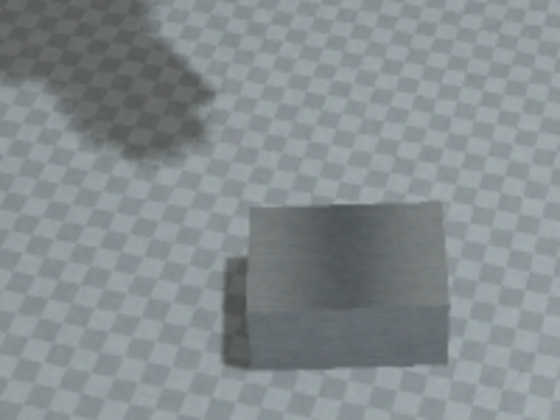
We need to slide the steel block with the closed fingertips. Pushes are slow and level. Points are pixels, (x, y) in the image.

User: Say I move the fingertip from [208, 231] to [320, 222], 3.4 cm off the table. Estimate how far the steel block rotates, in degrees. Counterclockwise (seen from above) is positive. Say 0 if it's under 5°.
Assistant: -26
